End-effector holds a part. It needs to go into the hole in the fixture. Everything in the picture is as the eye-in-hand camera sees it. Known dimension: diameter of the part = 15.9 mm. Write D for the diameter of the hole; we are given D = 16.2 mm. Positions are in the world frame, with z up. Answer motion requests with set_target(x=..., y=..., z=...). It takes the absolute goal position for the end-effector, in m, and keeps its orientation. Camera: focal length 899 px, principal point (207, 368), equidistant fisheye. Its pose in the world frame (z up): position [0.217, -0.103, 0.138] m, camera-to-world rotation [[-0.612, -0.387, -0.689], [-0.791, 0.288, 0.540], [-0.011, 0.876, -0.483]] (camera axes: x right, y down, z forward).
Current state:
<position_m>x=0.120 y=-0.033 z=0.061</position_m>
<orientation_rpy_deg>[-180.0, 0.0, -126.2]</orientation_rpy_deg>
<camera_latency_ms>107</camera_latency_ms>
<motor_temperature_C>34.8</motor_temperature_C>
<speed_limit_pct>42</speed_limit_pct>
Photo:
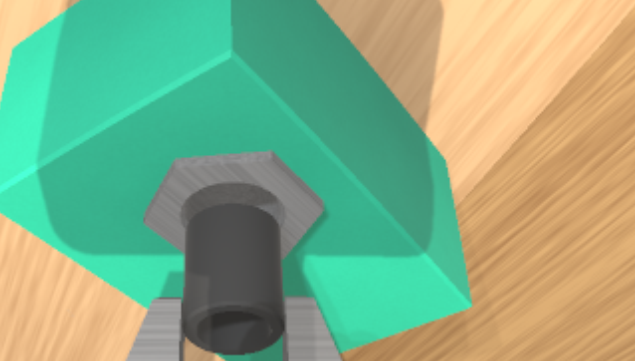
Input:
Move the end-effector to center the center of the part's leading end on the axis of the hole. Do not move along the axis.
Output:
set_target(x=0.120, y=-0.033, z=0.061)
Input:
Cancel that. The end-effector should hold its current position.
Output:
set_target(x=0.120, y=-0.033, z=0.061)
